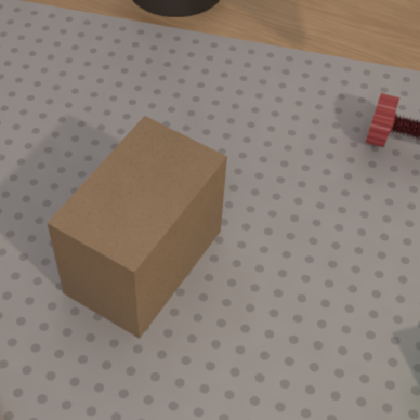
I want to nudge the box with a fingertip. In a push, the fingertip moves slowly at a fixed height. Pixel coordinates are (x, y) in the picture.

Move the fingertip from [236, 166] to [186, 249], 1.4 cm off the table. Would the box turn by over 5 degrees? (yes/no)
yes
